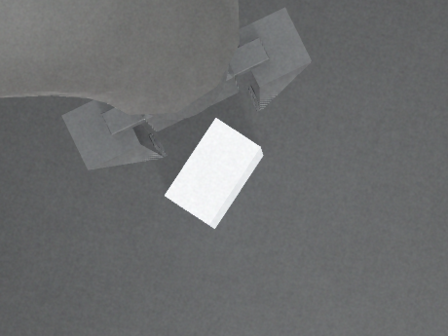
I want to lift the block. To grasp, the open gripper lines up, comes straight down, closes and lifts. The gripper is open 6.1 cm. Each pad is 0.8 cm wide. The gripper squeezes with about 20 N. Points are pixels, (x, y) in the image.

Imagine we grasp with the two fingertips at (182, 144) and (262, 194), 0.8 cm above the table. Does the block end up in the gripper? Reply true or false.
true
